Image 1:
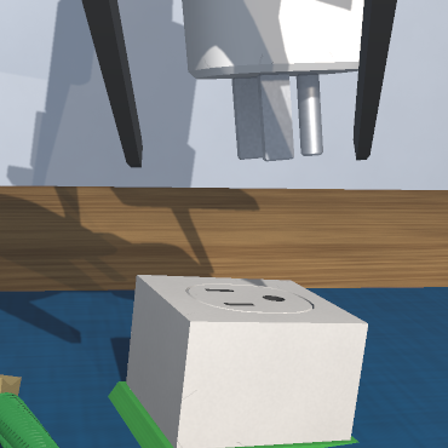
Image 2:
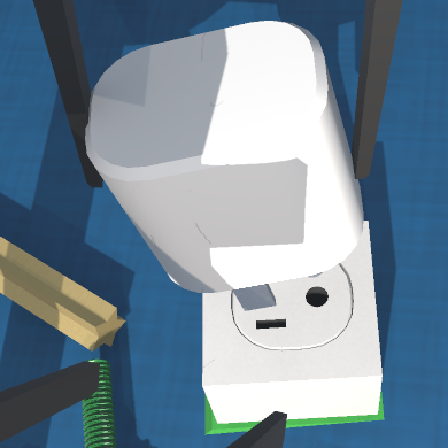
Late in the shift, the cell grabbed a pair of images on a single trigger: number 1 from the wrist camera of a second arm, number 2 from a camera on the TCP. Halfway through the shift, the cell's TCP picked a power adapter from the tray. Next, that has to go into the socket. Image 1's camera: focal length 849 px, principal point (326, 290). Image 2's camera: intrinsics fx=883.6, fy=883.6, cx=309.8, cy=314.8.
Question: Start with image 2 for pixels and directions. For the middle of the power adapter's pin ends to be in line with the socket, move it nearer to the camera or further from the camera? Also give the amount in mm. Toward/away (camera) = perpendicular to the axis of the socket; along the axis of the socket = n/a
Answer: Further, 11 mm
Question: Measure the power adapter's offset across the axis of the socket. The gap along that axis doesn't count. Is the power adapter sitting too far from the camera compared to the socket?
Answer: No
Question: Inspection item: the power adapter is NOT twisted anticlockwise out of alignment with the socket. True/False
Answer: False
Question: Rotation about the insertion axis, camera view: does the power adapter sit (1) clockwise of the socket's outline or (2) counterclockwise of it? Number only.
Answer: 2
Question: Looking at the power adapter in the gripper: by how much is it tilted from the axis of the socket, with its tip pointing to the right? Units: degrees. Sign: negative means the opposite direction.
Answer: +9.9
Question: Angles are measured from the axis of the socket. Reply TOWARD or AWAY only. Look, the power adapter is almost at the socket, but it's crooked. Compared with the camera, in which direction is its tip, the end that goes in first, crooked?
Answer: TOWARD
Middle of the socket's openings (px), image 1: (250, 297)
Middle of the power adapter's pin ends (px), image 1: (287, 157)
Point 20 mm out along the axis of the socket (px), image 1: (261, 211)
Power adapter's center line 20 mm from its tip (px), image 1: (281, 58)
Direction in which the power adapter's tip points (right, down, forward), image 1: [0.06, 0.98, 0.21]
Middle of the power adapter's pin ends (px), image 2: (284, 273)
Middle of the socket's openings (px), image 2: (292, 298)
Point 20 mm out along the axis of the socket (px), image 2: (287, 257)
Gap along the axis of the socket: 33 mm
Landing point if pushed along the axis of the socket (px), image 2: (292, 340)
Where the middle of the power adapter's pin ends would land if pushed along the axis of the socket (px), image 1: (267, 310)
